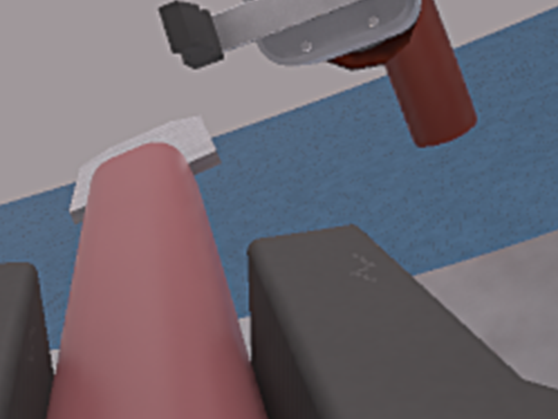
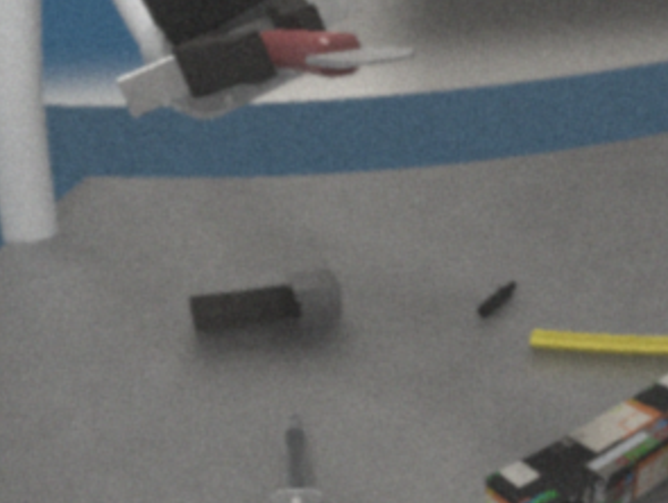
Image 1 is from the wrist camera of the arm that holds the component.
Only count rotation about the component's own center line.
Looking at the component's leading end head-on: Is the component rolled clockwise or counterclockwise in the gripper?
clockwise
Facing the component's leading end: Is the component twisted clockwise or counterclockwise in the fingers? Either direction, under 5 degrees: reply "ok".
clockwise
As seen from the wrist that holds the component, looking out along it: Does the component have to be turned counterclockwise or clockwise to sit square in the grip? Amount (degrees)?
clockwise, 18.4 degrees
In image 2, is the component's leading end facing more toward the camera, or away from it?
toward
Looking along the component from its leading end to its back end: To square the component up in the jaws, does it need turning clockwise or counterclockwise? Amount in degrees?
counterclockwise, 18.4 degrees
